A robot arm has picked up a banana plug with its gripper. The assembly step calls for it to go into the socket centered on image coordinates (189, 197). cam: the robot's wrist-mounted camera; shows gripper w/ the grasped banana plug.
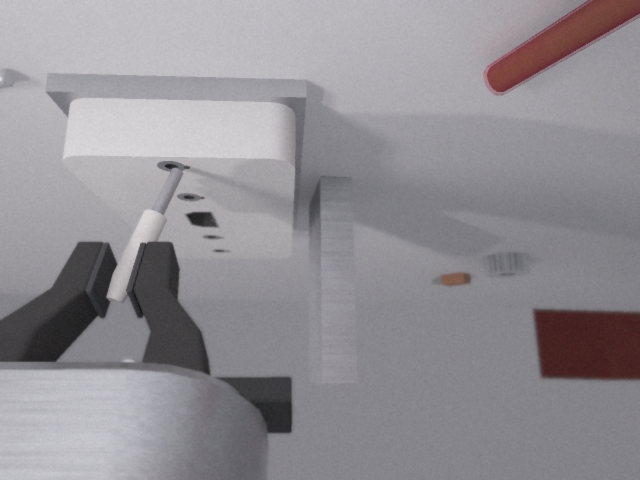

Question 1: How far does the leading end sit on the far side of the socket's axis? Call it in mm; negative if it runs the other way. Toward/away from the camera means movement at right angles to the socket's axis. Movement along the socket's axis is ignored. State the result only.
-31
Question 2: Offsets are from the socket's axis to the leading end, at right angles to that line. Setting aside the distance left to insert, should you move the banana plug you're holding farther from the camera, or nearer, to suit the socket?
Farther
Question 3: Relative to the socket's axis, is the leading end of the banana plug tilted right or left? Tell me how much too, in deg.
Right, 19°
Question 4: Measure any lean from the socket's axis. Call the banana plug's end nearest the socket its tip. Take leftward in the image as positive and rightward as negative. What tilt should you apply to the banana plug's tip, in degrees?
19°
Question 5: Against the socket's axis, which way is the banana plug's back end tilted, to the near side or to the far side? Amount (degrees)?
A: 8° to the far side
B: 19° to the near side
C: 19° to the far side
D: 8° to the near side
D
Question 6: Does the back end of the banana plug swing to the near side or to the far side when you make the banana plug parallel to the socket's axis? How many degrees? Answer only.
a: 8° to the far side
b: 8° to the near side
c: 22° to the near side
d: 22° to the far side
a
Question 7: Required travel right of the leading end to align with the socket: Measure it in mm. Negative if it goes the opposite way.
4
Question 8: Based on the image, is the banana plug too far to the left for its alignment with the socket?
Yes
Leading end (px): [178, 170]
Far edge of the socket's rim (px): [188, 199]
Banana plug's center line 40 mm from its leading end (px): [124, 279]
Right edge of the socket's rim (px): [194, 197]
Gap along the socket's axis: 2 mm
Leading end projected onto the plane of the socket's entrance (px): [178, 165]
